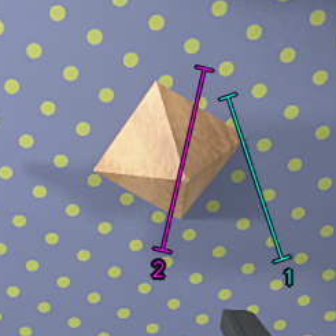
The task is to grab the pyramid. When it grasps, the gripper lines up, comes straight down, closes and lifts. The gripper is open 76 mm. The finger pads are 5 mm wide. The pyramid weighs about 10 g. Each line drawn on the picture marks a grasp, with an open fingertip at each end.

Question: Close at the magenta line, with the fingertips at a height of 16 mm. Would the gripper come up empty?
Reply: Yes.
